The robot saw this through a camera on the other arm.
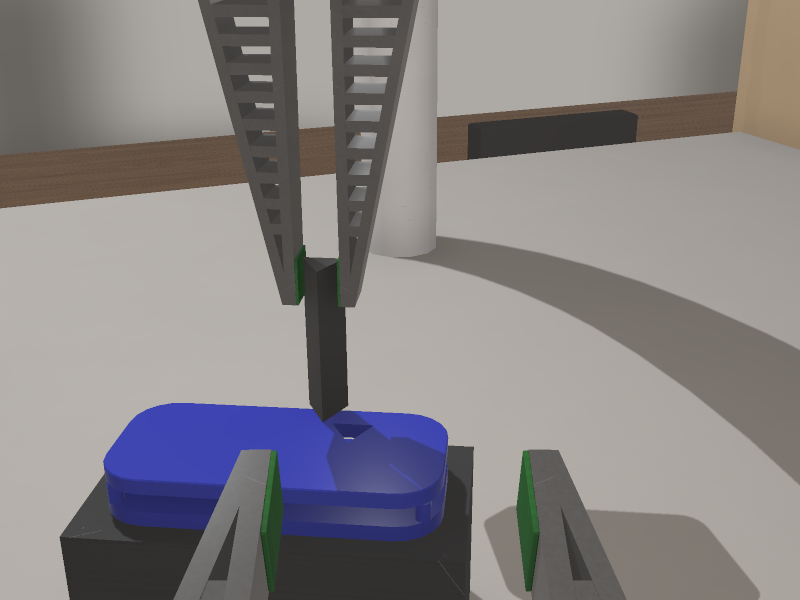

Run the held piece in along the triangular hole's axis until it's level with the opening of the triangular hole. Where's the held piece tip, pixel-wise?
(326, 411)
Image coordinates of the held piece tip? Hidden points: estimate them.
(326, 410)
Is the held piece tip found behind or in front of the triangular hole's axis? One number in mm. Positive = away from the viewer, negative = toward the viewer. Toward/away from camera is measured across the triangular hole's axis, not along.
13
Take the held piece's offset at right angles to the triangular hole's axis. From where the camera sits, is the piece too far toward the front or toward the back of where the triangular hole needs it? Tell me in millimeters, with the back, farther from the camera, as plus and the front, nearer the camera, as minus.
+13 mm
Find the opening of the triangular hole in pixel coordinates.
(351, 430)
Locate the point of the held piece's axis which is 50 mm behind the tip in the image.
(321, 273)
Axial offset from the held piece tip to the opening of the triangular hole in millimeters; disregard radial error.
0 mm
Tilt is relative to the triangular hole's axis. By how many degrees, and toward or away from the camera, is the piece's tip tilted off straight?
2 degrees, away from the camera.
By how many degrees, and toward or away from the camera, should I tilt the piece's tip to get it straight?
2 degrees, toward the camera.
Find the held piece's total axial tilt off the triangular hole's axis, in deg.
2°
